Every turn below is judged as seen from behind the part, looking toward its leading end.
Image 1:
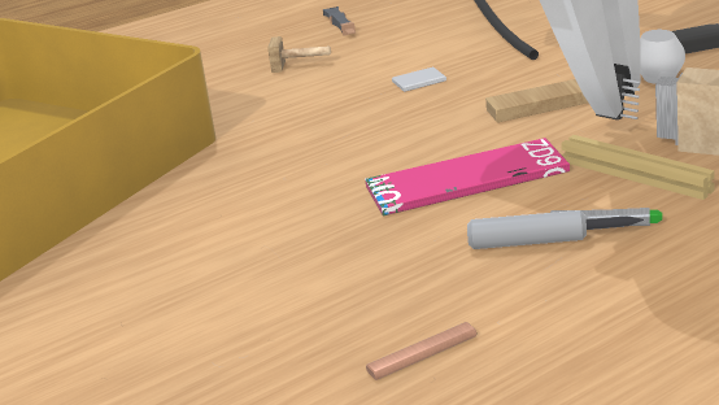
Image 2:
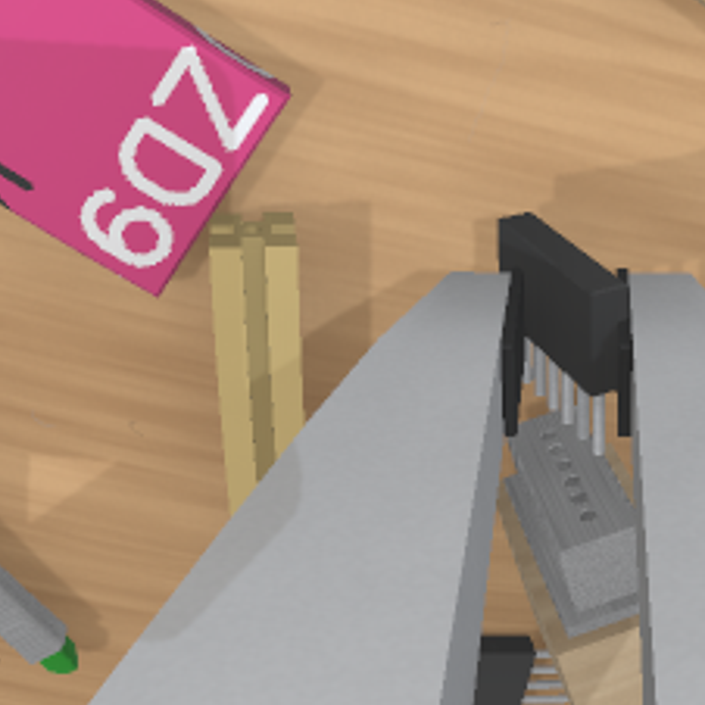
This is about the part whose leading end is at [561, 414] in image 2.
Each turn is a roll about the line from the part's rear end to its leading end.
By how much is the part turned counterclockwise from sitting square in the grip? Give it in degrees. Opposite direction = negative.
+30

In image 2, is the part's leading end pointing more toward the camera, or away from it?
away
